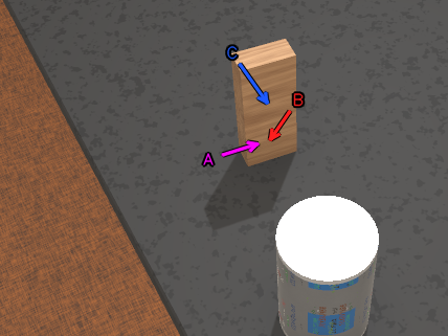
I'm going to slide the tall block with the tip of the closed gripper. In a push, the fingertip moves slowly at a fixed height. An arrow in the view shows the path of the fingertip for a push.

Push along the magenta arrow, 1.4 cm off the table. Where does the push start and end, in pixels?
From [223, 154] to [257, 144]

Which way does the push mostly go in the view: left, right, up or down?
right

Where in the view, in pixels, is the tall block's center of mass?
[265, 105]

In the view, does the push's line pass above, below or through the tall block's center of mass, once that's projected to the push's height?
Through it

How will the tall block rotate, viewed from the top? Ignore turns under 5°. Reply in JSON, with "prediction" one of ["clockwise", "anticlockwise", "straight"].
{"prediction": "straight"}
